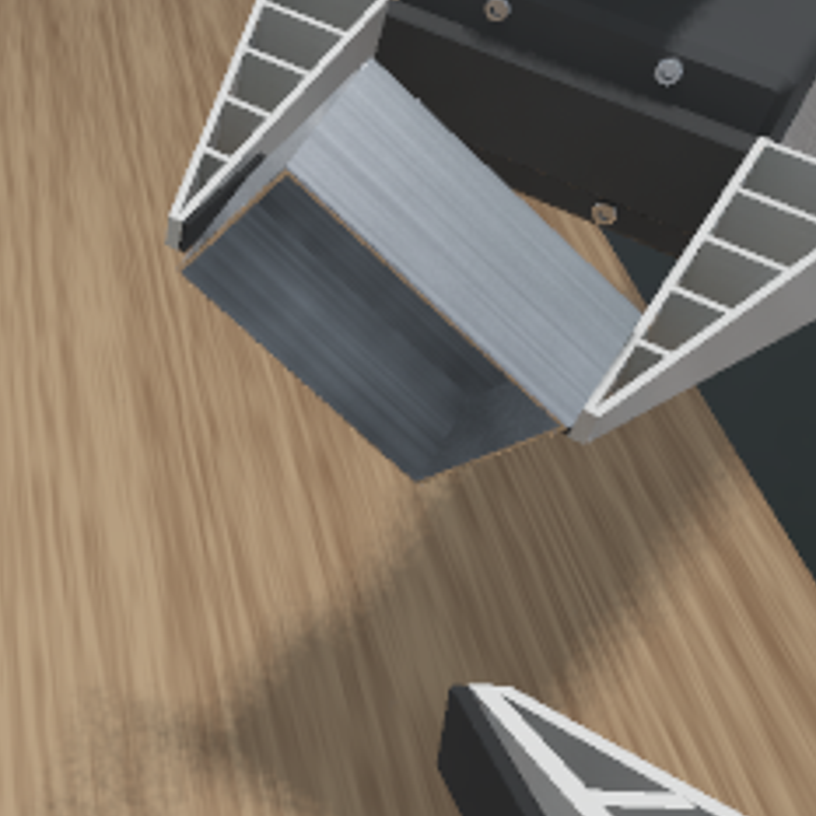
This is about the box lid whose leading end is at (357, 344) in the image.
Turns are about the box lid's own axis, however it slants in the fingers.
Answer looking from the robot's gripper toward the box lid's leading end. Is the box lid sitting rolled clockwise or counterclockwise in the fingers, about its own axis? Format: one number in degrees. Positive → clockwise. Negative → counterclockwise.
-29
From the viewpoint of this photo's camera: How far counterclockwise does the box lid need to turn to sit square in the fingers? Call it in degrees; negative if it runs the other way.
29
